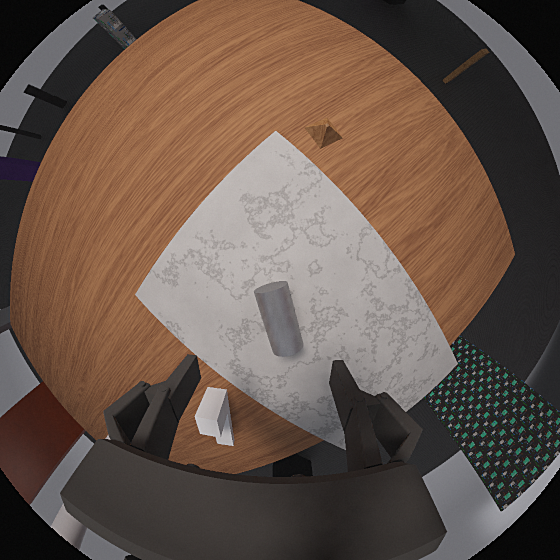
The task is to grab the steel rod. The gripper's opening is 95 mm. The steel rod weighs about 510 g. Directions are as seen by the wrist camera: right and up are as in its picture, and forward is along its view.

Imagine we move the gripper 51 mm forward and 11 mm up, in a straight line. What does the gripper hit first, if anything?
Nothing
